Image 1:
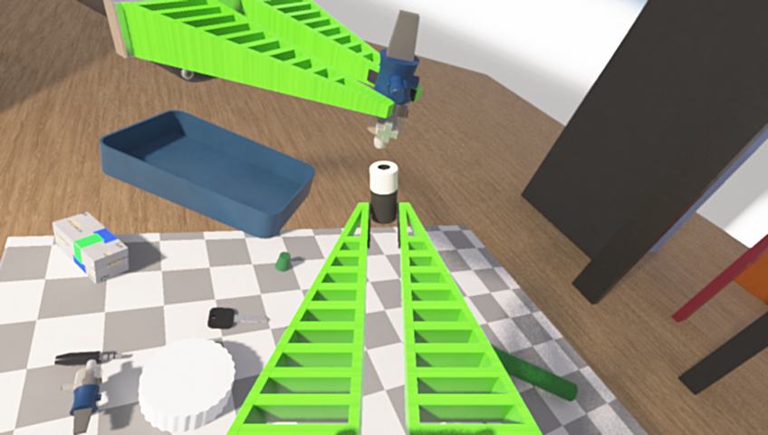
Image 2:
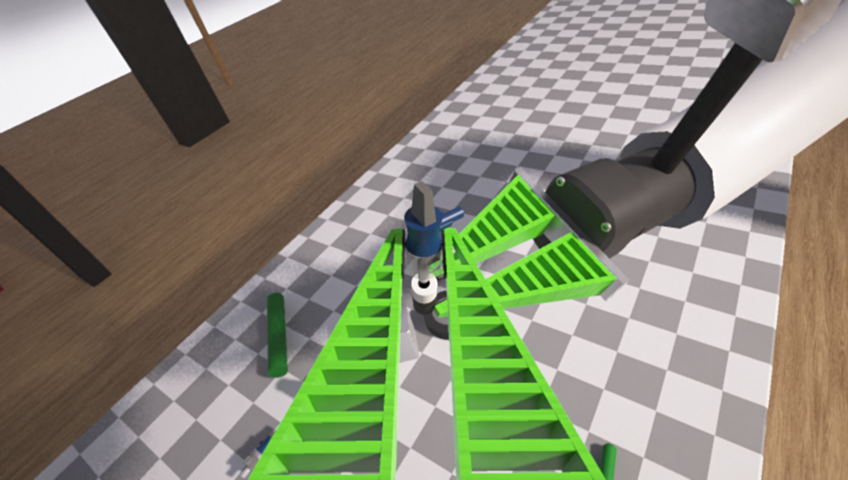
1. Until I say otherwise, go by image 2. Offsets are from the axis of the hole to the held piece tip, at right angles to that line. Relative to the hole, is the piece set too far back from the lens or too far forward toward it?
Too far forward toward the lens, 1.9 mm.

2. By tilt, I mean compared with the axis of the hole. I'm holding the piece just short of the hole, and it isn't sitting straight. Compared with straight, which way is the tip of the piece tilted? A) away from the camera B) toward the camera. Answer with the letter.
B

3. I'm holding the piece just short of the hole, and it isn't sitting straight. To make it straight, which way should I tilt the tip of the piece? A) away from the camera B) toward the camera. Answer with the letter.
A

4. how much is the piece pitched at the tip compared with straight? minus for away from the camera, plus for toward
+14°
